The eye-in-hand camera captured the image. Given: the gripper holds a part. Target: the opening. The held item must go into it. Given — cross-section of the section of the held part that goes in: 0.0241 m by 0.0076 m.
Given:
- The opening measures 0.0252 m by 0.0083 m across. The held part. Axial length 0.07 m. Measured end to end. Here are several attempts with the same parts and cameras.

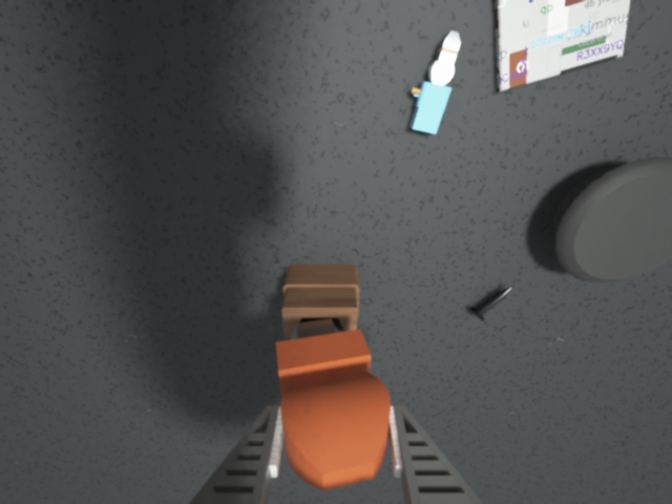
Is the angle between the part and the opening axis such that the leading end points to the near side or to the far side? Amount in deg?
2° to the far side

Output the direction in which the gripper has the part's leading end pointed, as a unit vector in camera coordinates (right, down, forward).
[-0.21, -0.45, 0.87]

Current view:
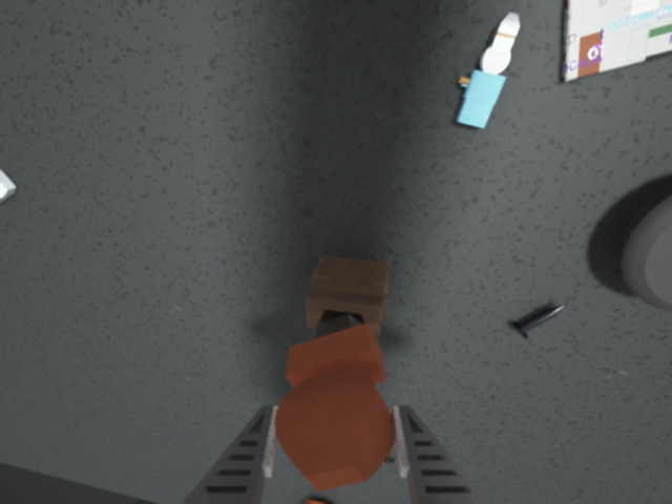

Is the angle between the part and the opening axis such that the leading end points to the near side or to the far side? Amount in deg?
3° to the far side

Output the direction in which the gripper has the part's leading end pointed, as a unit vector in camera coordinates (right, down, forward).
[0.00, -0.48, 0.88]

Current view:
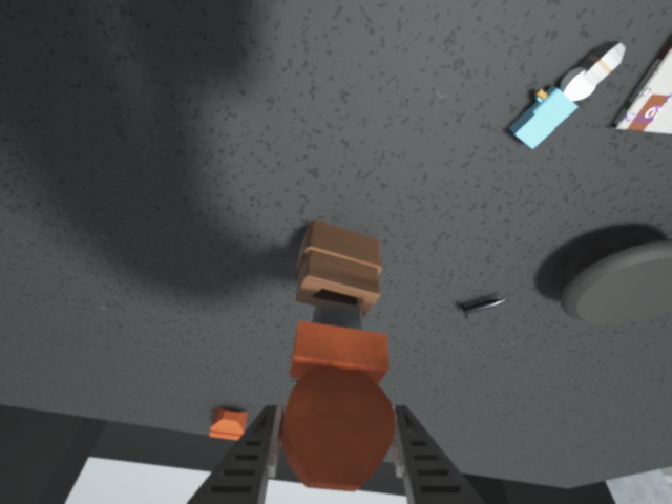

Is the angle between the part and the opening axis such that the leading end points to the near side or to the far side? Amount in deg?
0°

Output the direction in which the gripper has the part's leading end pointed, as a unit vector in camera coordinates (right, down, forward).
[0.04, -0.69, 0.72]

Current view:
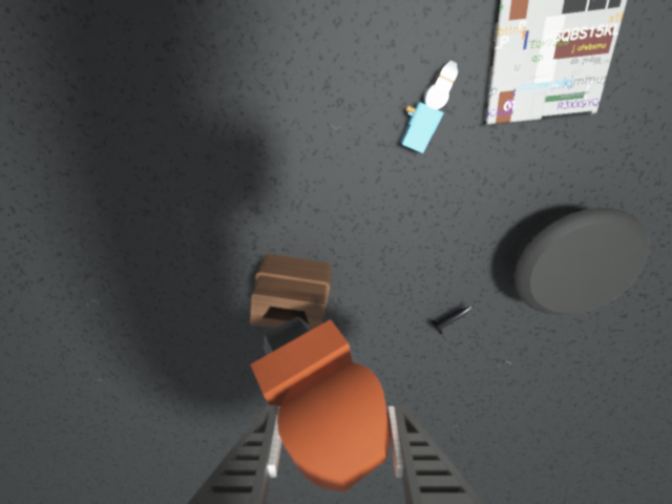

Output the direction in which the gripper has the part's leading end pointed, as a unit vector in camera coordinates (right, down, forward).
[-0.49, -0.45, 0.74]

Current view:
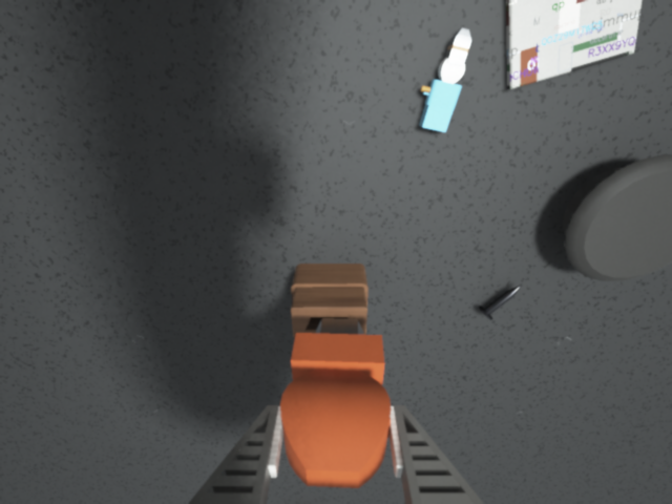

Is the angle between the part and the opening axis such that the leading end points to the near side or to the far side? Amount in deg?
0°

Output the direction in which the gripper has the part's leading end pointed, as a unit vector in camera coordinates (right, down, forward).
[0.04, -0.48, 0.88]

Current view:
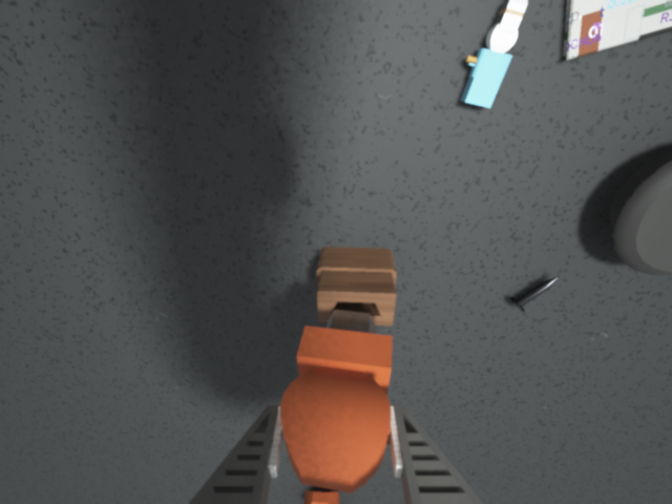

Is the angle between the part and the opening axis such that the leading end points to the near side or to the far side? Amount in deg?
5° to the near side

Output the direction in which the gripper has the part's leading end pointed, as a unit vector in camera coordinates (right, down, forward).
[0.16, -0.58, 0.80]

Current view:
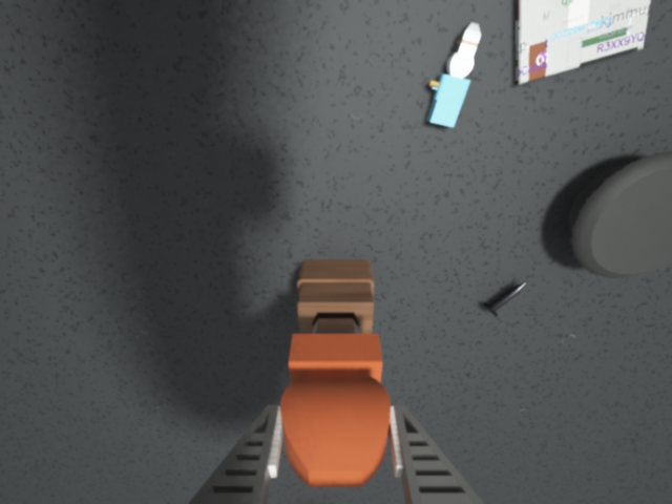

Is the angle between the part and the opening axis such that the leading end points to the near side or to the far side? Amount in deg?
0°

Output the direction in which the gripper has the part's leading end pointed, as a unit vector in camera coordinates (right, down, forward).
[0.00, -0.48, 0.88]

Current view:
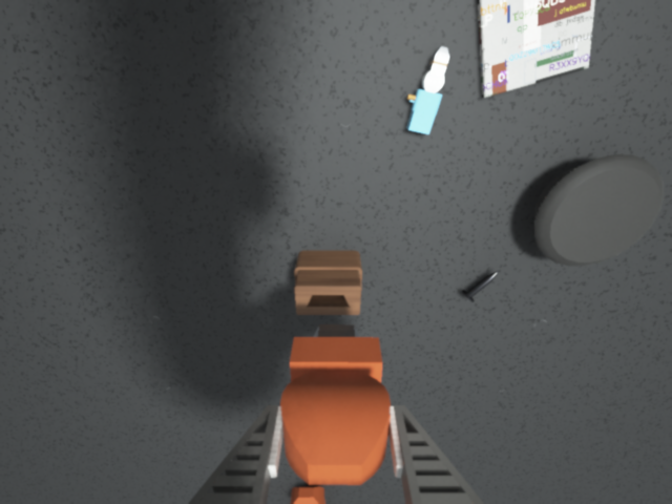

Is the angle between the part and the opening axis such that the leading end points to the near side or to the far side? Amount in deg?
5° to the far side

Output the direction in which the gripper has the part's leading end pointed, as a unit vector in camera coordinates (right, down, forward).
[0.01, -0.40, 0.92]
